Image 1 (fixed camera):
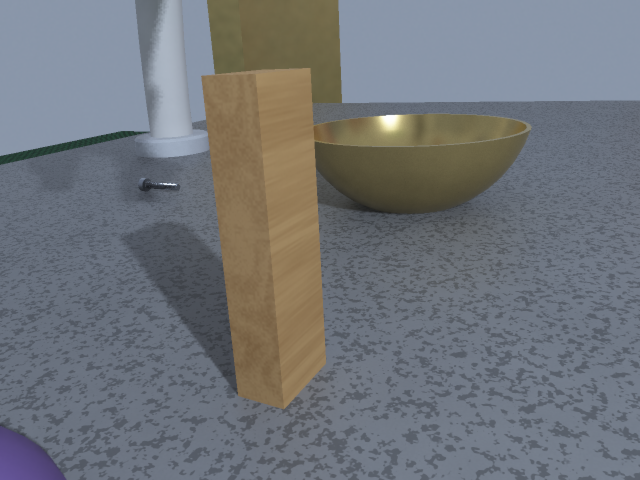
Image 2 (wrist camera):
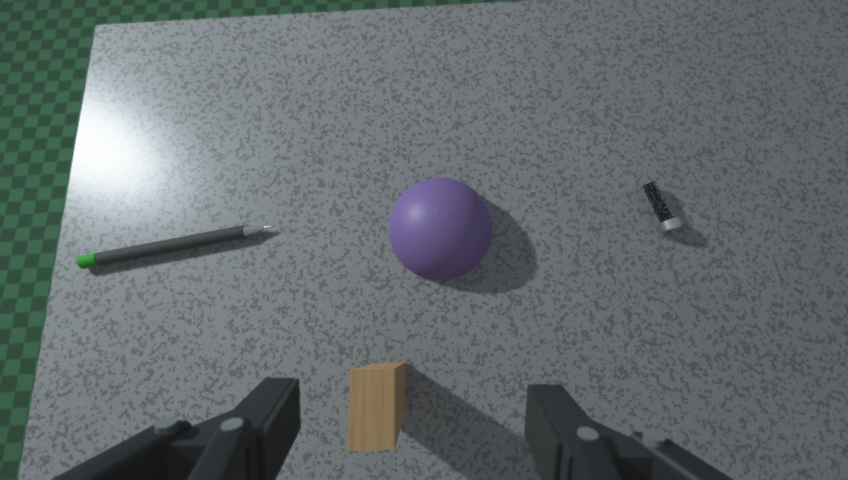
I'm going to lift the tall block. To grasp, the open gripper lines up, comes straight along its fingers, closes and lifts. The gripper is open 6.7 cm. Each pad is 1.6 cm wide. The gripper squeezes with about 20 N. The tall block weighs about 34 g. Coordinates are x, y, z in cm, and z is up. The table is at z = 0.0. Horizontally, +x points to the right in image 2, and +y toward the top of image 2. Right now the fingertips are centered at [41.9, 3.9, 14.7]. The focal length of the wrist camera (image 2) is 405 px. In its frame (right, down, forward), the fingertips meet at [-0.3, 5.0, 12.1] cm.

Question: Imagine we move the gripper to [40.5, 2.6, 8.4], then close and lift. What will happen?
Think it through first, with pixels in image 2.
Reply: Open fingertips: [308, 417] and [461, 421]
Their height above the table: 8.4 cm
Way in: clear.
The fingers overlap it by 2.2 cm from their tips.
Width at the pads: 1.8 cm
Once gripped, the pads press on it head-on.
Weight: about 34 g
Center of mass: [383, 395]
The pads can hold that.
Answer: It's held firmly, and lifts cleanly.
